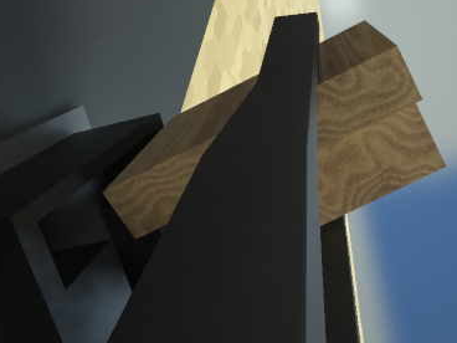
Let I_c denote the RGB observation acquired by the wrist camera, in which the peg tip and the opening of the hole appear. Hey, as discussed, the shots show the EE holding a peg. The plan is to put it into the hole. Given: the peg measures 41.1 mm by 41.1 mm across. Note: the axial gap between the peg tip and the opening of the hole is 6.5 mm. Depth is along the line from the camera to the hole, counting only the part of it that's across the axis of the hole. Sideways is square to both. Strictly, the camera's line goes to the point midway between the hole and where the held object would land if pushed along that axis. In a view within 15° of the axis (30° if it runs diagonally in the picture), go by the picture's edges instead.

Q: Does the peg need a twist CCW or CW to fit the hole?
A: It needs a 3.6° twist CW.
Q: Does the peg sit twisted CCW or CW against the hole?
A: It sits twisted 3.6° CCW.
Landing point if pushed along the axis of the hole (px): x=163, y=208
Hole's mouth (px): x=139, y=238
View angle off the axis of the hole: 53.6°
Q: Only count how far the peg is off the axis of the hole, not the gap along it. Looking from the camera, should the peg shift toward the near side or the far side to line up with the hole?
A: Near side
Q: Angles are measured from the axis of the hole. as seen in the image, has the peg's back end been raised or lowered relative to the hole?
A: it's been raised.
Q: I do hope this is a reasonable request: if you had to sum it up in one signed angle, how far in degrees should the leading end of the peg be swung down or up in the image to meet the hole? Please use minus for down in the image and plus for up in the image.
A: +12.7°
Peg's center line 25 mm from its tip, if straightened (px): x=264, y=187
